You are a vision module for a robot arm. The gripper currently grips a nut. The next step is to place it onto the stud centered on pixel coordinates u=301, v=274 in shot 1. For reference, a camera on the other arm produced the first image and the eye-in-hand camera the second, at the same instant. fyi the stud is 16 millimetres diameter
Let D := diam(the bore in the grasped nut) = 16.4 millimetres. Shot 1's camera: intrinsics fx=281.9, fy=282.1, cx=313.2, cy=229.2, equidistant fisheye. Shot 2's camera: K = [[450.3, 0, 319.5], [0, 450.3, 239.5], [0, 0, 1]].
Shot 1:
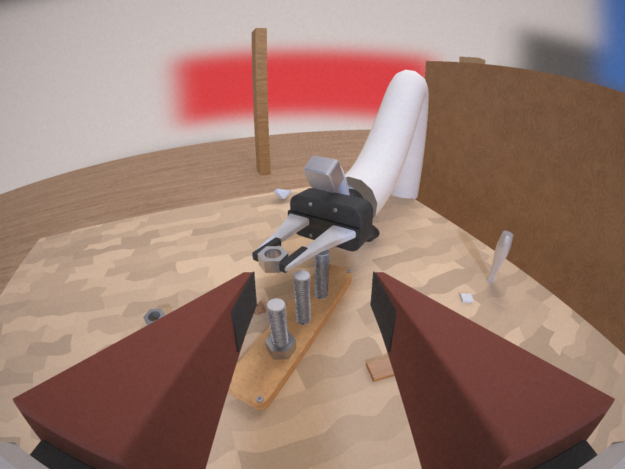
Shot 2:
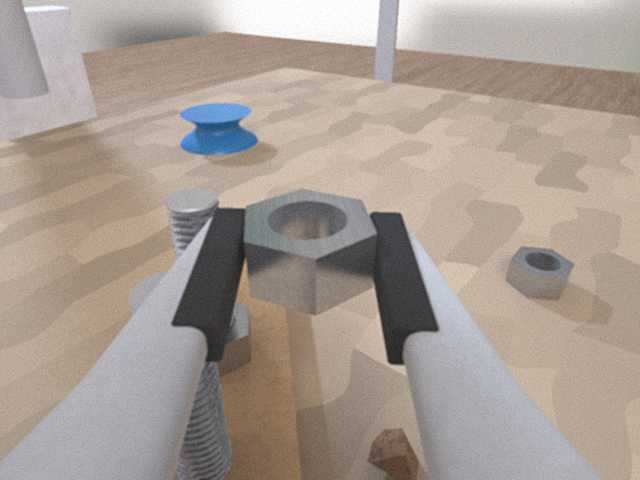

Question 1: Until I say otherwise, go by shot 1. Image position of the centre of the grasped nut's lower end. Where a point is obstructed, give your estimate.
(273, 264)
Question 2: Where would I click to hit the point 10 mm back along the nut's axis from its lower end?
(273, 256)
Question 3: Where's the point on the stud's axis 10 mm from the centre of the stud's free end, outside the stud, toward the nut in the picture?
(301, 266)
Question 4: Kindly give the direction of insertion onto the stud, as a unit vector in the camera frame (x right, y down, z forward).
[-0.01, 0.87, 0.49]
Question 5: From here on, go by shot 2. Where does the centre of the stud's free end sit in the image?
(166, 290)
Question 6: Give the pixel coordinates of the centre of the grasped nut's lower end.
(308, 272)
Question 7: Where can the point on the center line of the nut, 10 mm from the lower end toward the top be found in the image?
(308, 233)
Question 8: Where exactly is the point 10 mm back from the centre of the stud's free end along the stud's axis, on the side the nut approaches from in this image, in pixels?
(157, 250)
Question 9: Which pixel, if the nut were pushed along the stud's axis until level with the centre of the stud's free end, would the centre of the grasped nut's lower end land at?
(308, 277)
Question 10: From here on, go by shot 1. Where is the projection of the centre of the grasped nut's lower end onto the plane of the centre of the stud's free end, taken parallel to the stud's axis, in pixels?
(274, 266)
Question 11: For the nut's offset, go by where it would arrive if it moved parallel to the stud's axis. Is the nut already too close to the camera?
No
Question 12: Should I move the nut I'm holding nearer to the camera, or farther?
I should move it nearer.
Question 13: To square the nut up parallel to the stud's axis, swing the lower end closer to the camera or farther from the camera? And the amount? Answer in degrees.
0°
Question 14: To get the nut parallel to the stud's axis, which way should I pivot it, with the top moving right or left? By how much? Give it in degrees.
0°
